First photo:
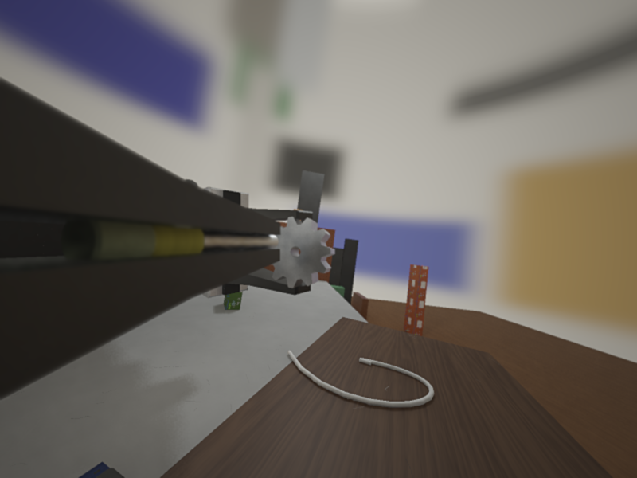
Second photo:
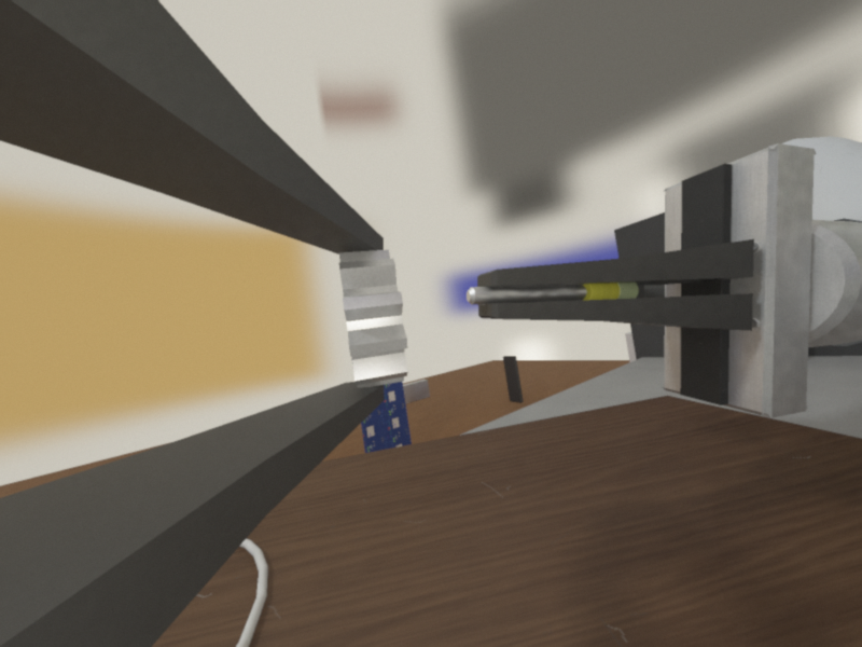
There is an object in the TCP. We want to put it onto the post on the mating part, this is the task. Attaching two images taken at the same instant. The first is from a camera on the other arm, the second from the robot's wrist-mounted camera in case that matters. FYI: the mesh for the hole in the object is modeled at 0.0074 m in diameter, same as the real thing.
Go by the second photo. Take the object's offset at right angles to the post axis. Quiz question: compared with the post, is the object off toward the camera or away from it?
Away from it

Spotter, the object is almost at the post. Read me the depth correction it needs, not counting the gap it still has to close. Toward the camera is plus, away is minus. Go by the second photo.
+1.8 mm

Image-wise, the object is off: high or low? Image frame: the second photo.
Low

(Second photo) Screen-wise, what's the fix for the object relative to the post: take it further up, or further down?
Take it further up on the screen.

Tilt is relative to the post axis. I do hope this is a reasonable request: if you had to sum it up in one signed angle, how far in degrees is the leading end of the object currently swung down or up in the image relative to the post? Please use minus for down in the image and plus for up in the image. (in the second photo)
+4°

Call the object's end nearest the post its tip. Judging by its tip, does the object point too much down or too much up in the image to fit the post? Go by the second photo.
up

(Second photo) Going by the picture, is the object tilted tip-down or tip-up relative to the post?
tip-up
